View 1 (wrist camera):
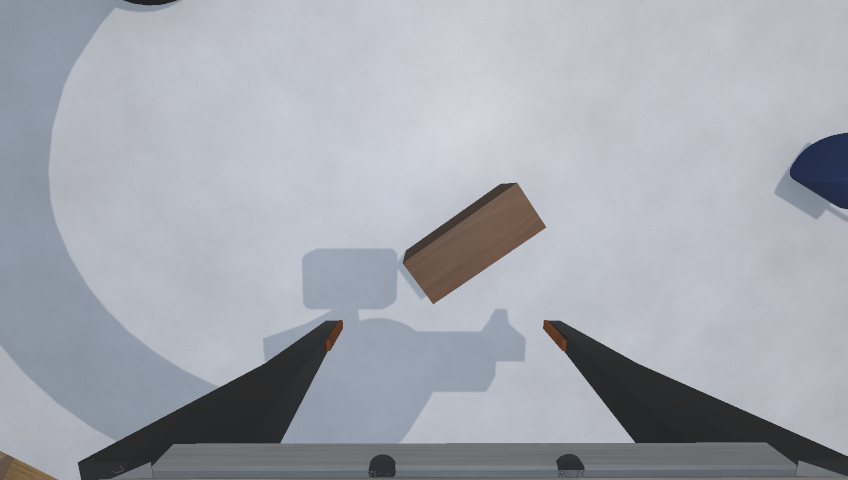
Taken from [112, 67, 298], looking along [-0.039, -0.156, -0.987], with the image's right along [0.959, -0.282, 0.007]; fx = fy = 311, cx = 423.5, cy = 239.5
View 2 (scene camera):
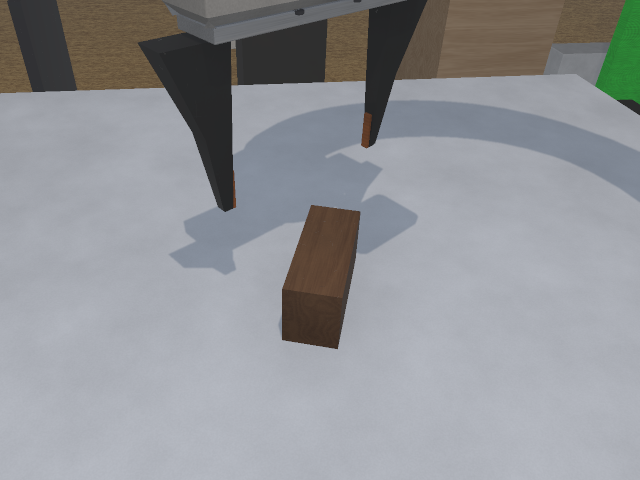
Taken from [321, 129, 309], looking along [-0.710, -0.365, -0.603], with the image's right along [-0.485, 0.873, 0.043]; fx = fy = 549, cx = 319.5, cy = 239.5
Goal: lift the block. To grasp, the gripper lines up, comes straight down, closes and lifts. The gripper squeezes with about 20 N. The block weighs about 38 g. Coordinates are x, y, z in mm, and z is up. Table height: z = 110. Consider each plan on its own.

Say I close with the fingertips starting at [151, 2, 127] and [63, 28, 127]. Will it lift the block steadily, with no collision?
No

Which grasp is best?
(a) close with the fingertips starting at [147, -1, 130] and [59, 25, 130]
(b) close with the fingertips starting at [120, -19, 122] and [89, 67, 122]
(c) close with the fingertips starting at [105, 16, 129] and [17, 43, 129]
(b)

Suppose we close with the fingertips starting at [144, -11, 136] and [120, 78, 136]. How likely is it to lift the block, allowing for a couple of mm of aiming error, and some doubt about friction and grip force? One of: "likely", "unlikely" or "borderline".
likely

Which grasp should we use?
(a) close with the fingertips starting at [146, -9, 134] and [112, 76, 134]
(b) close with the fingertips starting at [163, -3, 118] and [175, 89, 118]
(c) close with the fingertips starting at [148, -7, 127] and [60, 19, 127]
(a)
